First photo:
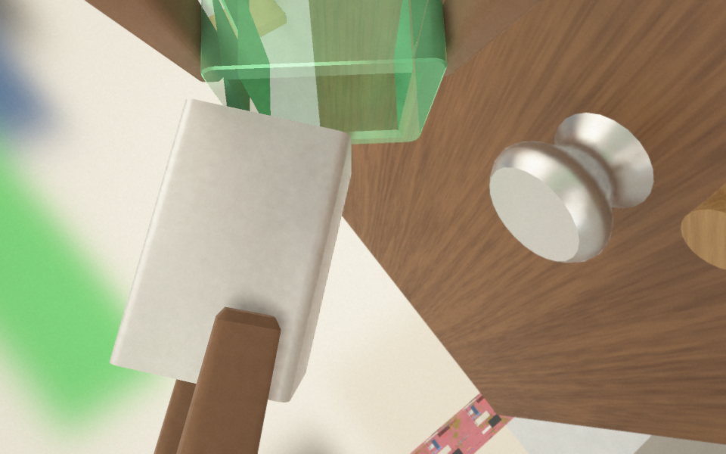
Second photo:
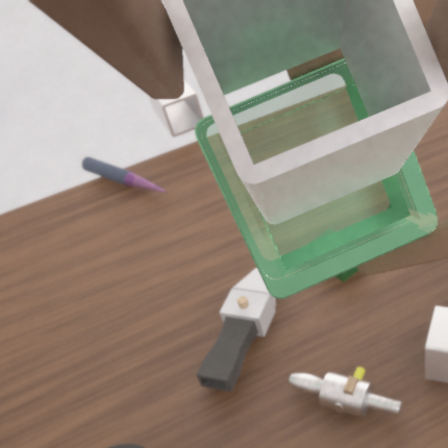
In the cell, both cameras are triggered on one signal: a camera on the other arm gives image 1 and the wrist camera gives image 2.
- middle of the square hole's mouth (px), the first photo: (331, 113)
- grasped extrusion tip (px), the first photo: (279, 142)
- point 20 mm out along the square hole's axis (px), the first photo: (334, 208)
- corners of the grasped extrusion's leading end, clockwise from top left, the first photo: (181, 96), (350, 133), (351, 175), (228, 148)
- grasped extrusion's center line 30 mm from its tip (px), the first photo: (242, 286)
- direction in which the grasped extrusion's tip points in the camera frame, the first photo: [0.21, -0.97, 0.14]
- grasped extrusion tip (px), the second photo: (307, 130)
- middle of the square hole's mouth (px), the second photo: (322, 178)
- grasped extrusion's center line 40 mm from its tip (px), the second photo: (305, 53)
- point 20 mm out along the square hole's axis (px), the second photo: (336, 185)
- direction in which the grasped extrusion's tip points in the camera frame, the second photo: [-0.06, -0.01, 1.00]
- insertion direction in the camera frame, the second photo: [-0.17, -0.25, 0.95]
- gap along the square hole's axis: 6 mm
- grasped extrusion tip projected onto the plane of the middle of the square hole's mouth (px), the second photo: (304, 130)
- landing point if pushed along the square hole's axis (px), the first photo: (279, 115)
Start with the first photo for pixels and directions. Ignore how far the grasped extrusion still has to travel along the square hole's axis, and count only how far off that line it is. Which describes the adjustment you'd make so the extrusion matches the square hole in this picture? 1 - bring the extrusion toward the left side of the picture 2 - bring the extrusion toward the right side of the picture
2
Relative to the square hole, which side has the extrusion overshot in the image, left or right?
Left
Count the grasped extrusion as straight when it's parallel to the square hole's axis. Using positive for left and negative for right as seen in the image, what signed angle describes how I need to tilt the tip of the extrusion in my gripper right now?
15°
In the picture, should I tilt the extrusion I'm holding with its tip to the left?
Yes
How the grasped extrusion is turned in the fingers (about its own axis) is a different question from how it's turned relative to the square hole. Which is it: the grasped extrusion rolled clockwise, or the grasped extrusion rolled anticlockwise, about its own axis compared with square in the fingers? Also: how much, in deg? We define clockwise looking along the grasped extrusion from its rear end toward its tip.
anticlockwise, 21°
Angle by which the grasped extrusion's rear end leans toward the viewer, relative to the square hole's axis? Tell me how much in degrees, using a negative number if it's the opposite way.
-2
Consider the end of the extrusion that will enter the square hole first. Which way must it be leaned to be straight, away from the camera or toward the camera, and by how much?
Away from the camera, 2°
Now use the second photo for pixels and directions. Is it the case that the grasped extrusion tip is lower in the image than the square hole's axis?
no
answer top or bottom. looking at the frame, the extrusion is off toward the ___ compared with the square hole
top
